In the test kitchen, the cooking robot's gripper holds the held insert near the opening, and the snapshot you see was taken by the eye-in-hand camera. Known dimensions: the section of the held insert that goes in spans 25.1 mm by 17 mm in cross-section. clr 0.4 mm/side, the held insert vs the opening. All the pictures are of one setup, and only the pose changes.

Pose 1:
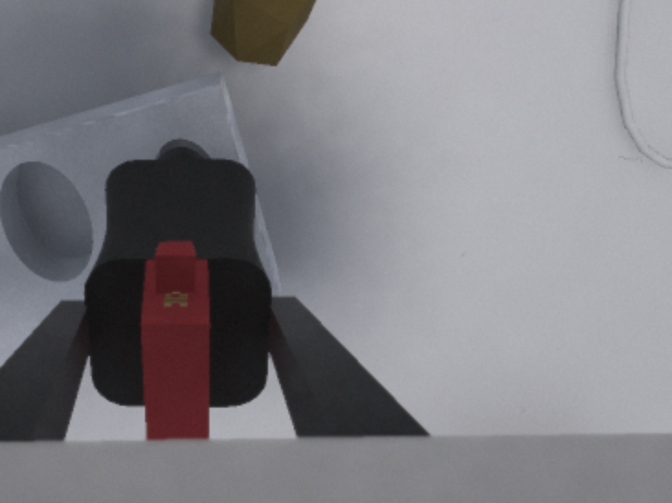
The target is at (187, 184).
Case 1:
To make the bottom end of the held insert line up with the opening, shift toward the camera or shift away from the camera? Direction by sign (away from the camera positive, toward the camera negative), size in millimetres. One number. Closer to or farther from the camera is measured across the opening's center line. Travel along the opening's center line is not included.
2.5

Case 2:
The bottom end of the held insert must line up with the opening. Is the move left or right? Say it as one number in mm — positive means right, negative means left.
1.2

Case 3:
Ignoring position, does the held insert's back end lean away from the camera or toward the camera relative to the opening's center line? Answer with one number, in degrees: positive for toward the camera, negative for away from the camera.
-10
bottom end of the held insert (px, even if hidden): (181, 190)
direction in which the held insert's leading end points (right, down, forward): [0.03, -0.50, 0.87]

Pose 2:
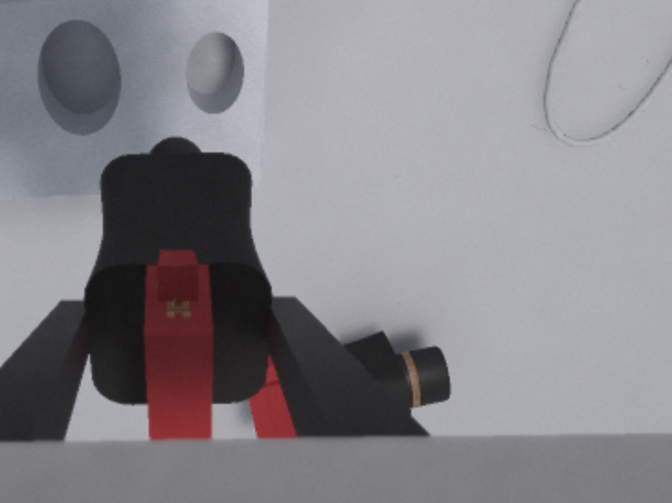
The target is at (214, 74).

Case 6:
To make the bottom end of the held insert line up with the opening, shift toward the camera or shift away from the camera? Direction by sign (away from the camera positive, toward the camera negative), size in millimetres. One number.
-4.7

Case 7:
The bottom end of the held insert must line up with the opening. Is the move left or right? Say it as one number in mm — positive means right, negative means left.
18.0

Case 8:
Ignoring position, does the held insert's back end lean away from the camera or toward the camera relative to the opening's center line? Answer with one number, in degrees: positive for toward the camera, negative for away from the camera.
-3
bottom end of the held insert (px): (175, 179)
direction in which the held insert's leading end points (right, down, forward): [0.00, -0.55, 0.84]

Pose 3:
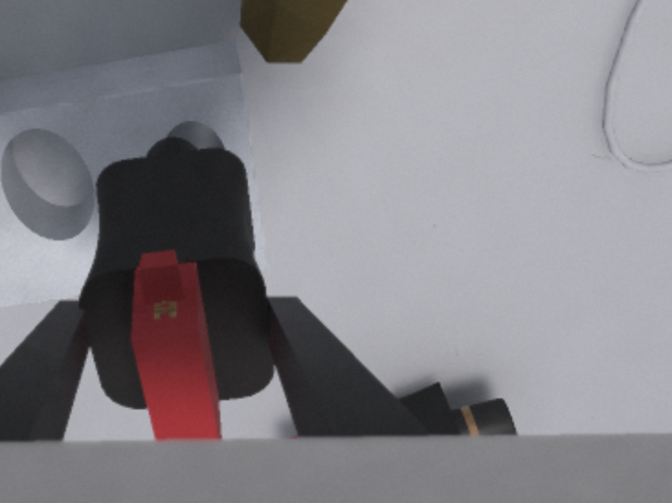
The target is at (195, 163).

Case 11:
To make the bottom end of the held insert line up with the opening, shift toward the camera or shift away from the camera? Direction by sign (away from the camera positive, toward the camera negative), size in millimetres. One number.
5.2

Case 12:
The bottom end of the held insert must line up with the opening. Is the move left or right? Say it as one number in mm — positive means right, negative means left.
4.9

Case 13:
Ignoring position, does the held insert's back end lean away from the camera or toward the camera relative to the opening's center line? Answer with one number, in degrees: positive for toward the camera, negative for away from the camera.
0
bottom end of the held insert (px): (176, 179)
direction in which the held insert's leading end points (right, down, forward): [0.00, -0.55, 0.84]

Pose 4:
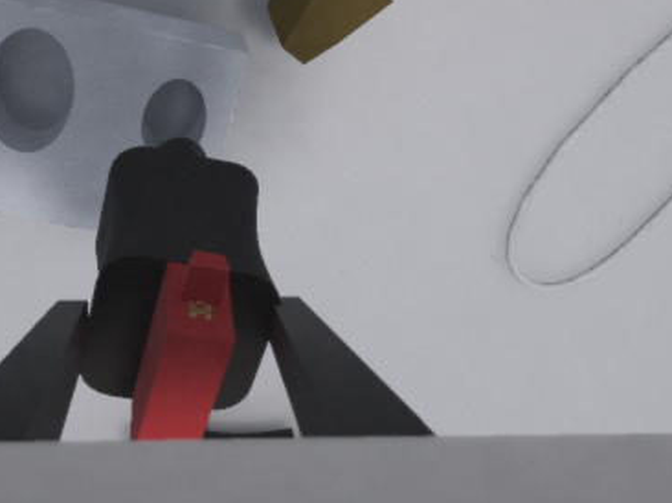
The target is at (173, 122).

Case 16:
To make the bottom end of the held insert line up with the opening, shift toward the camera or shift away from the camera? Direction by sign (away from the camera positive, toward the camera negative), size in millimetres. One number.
-4.0

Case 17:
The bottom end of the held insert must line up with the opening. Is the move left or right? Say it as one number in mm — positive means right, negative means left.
-0.1

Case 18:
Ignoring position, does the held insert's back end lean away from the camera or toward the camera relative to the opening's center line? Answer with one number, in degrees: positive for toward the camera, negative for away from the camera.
-6
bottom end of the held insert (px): (174, 179)
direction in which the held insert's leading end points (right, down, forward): [0.00, -0.55, 0.84]

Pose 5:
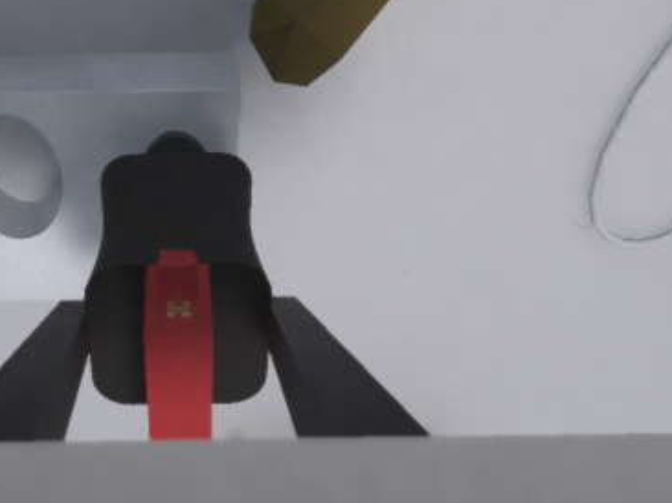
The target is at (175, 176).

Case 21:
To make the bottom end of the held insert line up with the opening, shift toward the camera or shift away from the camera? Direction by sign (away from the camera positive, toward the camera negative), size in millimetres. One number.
0.0

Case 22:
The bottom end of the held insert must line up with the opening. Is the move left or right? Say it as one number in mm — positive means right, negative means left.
0.0

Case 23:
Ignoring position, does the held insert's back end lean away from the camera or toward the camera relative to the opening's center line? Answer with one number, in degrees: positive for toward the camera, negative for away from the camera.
0
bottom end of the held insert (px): (175, 179)
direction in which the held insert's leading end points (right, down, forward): [0.00, -0.55, 0.84]

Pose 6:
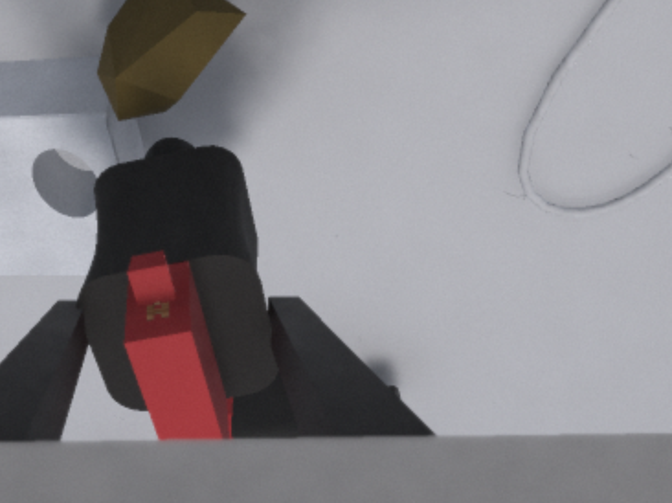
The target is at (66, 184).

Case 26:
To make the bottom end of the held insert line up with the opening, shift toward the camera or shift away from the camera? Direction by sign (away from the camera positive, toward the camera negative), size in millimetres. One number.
15.0

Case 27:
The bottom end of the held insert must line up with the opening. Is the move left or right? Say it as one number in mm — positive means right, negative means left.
-27.3

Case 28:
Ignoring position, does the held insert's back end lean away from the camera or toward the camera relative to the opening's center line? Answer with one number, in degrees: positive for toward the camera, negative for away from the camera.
16
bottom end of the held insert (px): (177, 179)
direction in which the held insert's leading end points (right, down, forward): [0.00, -0.55, 0.84]

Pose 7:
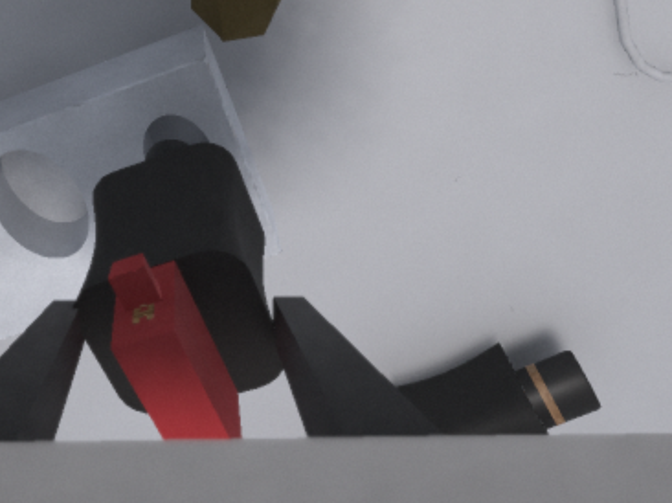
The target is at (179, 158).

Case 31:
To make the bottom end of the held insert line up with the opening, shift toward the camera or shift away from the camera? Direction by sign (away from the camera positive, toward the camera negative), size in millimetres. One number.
0.0

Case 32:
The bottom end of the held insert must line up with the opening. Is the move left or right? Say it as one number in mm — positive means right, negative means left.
0.0

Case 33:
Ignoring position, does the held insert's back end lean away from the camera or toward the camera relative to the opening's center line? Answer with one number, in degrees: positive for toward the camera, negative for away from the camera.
0
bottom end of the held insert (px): (180, 180)
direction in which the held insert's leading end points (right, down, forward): [0.01, -0.54, 0.84]

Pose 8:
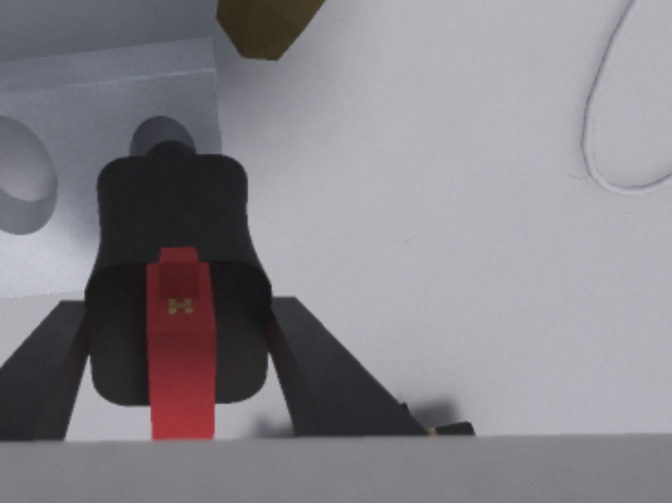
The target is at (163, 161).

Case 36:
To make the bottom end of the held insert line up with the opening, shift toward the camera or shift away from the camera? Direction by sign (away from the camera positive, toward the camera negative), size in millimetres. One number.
-0.7

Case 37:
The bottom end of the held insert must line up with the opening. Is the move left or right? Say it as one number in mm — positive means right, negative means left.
-1.9

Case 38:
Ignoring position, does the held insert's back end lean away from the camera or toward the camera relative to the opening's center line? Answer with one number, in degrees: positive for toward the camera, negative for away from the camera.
0
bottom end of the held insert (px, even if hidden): (171, 182)
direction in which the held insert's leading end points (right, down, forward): [-0.02, -0.53, 0.85]
